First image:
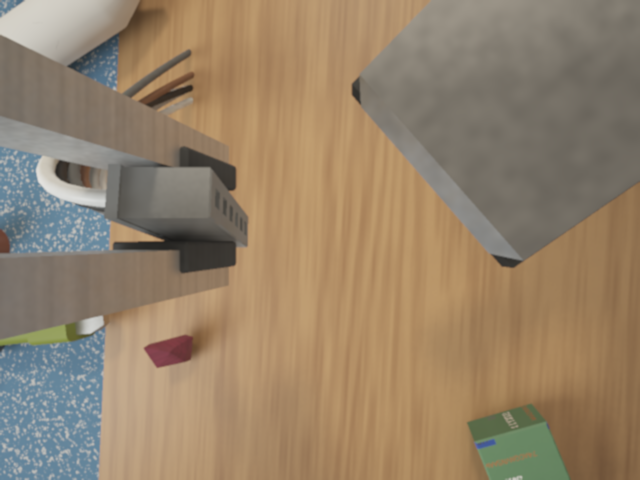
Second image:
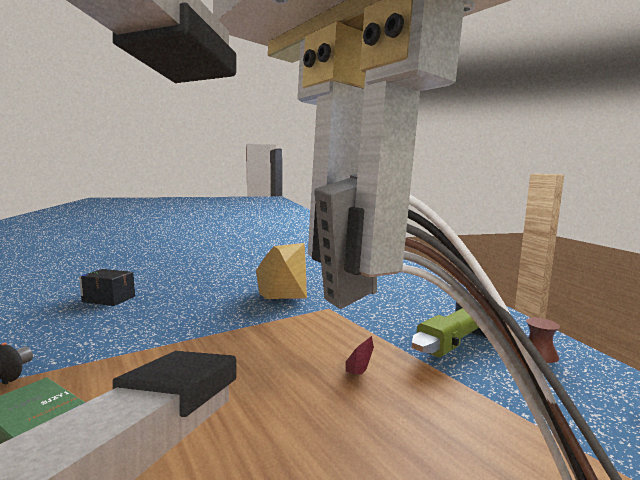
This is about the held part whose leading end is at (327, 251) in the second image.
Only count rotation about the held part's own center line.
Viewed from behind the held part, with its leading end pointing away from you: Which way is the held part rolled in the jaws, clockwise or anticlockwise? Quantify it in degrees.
Anticlockwise, 8°
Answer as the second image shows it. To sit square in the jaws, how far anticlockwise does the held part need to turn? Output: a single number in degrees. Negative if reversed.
8
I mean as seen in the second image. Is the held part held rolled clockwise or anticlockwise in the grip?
Clockwise
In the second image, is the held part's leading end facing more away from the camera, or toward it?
Toward
